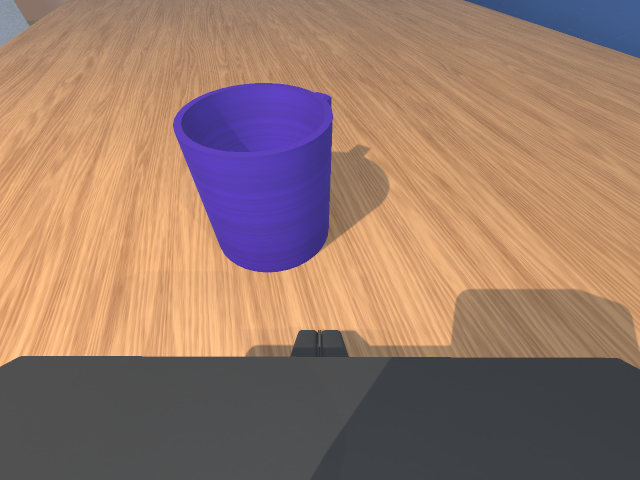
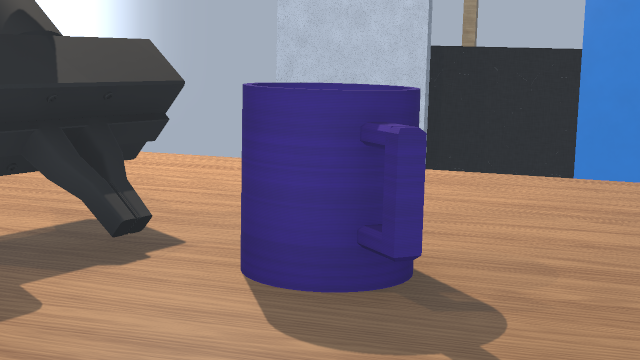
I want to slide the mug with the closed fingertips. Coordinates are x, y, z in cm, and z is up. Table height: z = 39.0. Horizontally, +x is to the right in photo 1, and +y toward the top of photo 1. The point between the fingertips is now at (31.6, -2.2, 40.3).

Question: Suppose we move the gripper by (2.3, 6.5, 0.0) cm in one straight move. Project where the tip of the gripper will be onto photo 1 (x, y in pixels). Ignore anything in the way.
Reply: (357, 237)

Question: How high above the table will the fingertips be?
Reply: 1.3 cm

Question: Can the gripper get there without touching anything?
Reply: Yes.

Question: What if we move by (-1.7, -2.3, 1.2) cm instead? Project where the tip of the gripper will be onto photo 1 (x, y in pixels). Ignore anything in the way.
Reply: (273, 389)

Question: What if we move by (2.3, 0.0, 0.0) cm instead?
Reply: (370, 342)

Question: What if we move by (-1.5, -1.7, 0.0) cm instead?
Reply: (283, 380)

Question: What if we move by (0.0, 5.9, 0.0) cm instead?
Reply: (319, 243)

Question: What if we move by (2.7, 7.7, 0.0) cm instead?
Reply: (362, 223)
